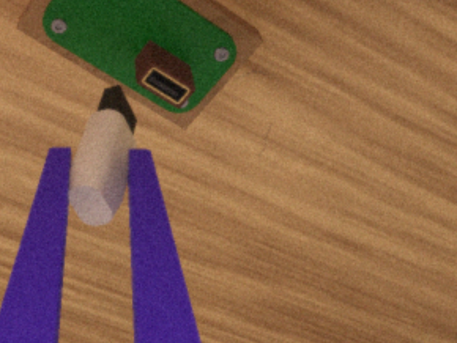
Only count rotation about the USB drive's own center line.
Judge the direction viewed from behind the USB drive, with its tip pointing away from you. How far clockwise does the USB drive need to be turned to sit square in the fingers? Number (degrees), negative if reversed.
25.8

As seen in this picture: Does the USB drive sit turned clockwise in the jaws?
no

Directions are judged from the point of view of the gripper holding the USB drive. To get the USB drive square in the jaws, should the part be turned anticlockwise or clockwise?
clockwise
